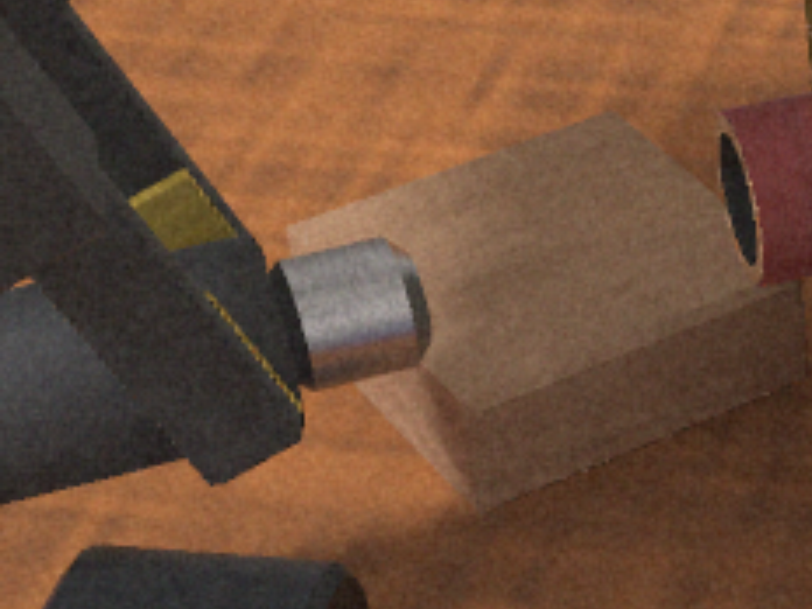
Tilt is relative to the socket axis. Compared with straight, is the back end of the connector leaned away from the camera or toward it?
Toward the camera
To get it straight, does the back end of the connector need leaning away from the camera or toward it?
Away from the camera
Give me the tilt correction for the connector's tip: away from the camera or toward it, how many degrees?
Toward the camera, 3°
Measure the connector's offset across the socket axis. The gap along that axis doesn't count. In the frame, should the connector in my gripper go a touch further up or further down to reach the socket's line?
up
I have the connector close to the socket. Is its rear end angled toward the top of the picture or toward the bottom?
Bottom
